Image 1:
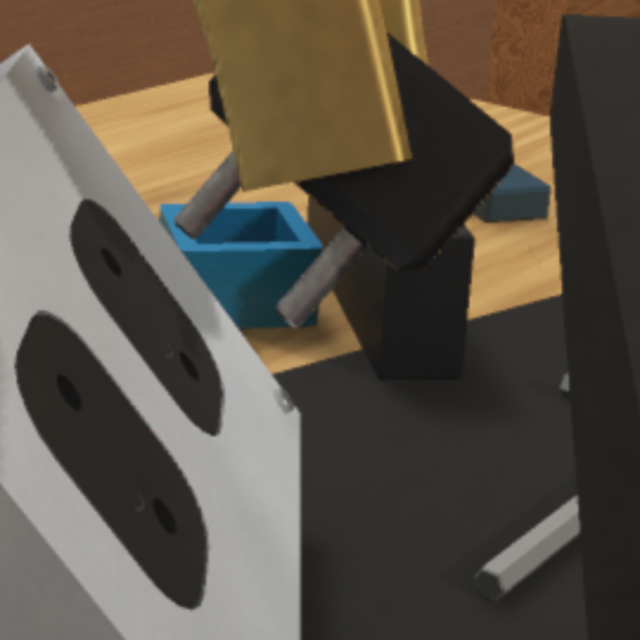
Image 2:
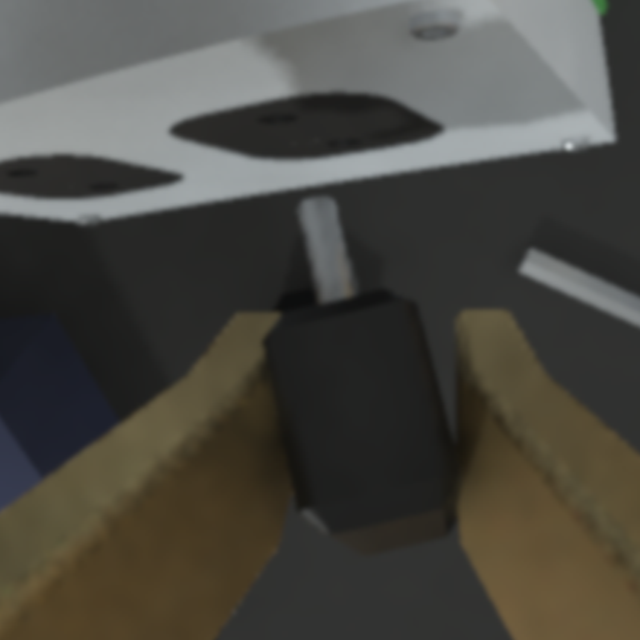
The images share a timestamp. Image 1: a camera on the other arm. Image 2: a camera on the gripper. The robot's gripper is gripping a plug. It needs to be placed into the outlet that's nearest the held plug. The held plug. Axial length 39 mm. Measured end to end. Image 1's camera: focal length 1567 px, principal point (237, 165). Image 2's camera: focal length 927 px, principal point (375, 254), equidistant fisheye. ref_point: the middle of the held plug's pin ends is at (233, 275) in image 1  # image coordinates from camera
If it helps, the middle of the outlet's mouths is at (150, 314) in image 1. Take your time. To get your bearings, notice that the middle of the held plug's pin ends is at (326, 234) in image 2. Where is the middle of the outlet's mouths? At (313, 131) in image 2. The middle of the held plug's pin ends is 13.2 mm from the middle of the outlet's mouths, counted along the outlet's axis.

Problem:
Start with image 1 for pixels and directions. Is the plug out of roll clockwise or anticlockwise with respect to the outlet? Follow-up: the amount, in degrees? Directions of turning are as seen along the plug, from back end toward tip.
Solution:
clockwise, 20.5 degrees
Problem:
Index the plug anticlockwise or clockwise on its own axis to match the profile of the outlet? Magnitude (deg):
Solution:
anticlockwise, 20.5 degrees
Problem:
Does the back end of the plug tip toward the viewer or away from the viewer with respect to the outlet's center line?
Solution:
away
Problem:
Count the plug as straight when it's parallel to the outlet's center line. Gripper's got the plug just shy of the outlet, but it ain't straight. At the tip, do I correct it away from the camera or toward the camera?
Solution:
Away
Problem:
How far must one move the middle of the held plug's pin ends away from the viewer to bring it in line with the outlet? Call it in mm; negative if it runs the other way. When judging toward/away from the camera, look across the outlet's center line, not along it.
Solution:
-0.4
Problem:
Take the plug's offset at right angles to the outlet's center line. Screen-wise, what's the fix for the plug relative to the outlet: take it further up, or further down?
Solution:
Take it further up on the screen.
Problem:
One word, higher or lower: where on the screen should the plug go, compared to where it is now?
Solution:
higher
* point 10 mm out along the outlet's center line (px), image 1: (208, 278)
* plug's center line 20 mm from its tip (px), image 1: (326, 167)
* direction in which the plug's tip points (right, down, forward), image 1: [-0.65, 0.76, -0.01]
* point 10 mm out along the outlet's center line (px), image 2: (319, 208)
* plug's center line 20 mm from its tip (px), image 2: (360, 381)
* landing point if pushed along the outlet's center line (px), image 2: (318, 133)
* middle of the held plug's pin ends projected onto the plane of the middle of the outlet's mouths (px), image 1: (157, 323)
